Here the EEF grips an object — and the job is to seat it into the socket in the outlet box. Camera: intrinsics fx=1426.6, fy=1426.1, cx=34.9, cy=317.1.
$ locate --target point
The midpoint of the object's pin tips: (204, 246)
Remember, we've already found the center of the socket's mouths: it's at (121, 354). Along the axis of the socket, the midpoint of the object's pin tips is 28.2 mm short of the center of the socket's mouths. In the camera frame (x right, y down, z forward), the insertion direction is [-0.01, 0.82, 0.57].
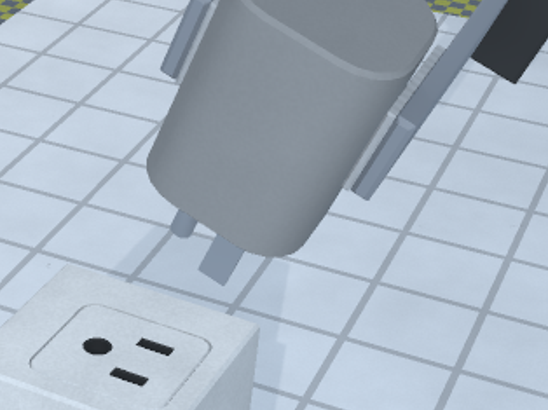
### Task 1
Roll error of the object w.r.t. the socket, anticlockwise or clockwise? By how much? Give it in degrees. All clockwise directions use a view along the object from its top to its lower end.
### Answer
0°

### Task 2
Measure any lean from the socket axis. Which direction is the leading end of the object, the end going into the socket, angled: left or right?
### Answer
left

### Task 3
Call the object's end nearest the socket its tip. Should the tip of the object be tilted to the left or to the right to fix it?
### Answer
The tip should be tilted to the right.

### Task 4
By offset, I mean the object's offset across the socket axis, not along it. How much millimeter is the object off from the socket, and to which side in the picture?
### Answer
15.8 mm to the right

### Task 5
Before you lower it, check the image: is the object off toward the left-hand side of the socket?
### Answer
No

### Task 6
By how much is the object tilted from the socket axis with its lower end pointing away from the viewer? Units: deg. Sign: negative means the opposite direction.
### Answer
15
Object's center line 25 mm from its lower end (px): (249, 163)
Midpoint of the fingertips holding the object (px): (280, 99)
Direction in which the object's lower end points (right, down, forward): [-0.26, 0.60, 0.75]
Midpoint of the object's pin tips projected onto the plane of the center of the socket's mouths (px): (193, 356)
